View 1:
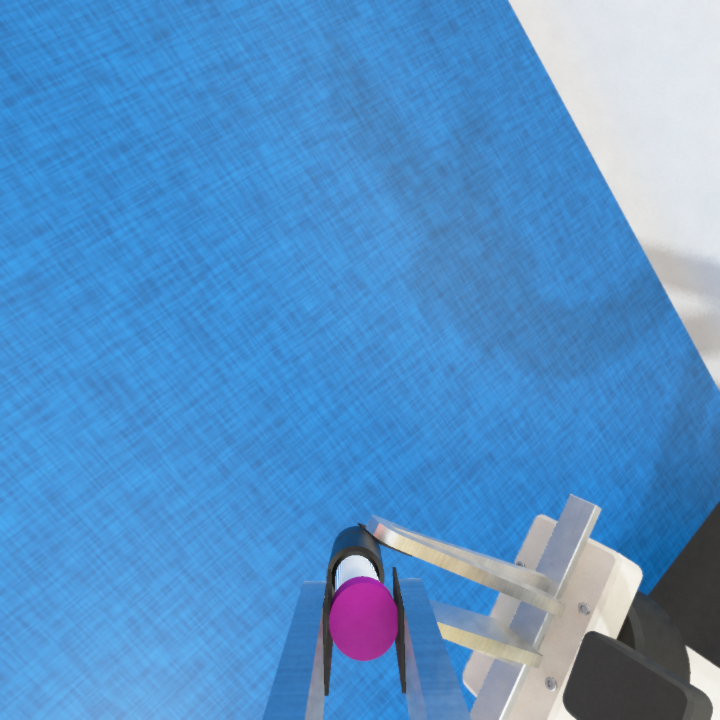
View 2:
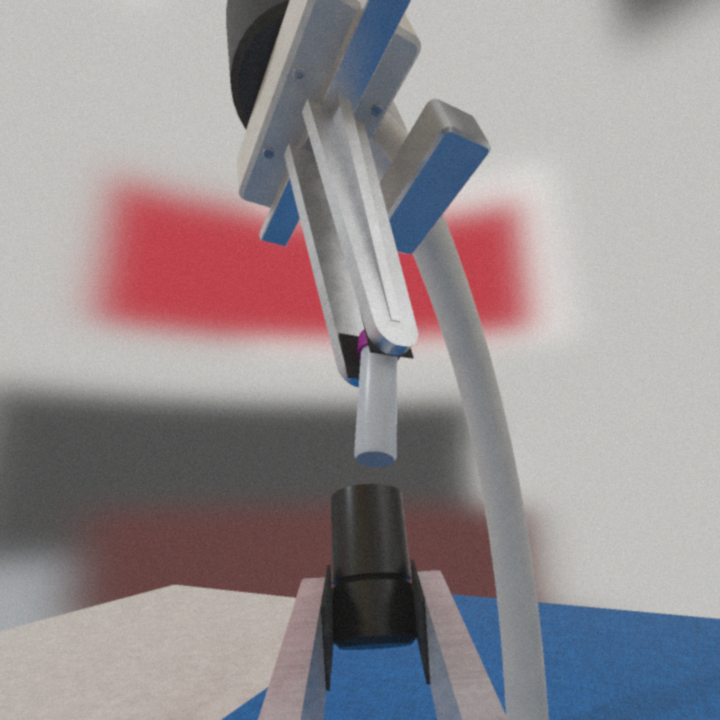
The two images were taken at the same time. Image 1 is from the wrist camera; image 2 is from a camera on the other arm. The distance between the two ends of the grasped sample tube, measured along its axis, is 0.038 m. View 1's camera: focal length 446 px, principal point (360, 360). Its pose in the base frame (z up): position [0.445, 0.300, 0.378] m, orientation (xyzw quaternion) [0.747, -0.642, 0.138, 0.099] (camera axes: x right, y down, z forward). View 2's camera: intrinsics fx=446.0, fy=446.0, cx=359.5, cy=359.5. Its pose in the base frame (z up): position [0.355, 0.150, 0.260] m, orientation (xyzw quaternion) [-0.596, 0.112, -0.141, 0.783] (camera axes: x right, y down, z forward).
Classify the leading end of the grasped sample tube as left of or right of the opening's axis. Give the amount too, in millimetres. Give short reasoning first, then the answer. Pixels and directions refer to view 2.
Tip at (375, 459), opening at (366, 496)
Gap along the axis ≈ 9.6 mm
Pushed straight in, it lands at (378, 498)
Its miss has a component of 11.5 px right
Scale that way ≈ 4.29 px/mm
Offset = 11.5 / 4.29 = 2.7 mm
Final answer: Right, 2.7 mm
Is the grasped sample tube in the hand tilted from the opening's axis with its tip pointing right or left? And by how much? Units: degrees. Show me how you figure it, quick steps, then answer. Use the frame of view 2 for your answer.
Tip at (375, 459)
30 mm back along its center line: (378, 361)
If it were straight, that would be at (367, 361)
The difference has a component of 11.2 px right
At about 3.49 px/mm, that's 11.2 / 3.49 = 3.2 mm
Its back end leans asin(3.2 / 30) = 6° that way, so its tip points left
Final answer: Left, 6°
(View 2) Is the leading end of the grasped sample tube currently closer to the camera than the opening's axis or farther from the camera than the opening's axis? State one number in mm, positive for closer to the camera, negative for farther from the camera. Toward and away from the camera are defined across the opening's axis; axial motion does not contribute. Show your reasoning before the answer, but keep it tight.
View 2: tip at (375, 459), opening at (366, 496)
View 1: tip at (355, 576), opening at (355, 576)
Let g be the gap along the axis, d the offset away from view 2's camera, and s the offset to the right in view 2
s ≈ 2.7 mm
In view 2 it looks 8.7 mm out along the axis: 0.95 g - 0.33 d = 8.7
In view 1 it looks 0.0 mm across the axis (right is positive): -0.89 d + 0.46 s = 0.0
Solving: g = 9.6 mm, d = 1.4 mm
Final answer: -1.4
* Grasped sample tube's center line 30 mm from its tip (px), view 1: (361, 608)
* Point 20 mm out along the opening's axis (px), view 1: (354, 603)
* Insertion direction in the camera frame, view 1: [0.00, 0.16, 0.99]
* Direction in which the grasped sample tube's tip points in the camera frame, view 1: [-0.05, 0.26, 0.97]
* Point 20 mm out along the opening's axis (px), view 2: (361, 420)
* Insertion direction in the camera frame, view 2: [0.05, 0.81, -0.59]
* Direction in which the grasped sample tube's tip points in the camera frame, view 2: [-0.06, 0.81, -0.59]
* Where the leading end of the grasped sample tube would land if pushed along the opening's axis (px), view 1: (355, 565)
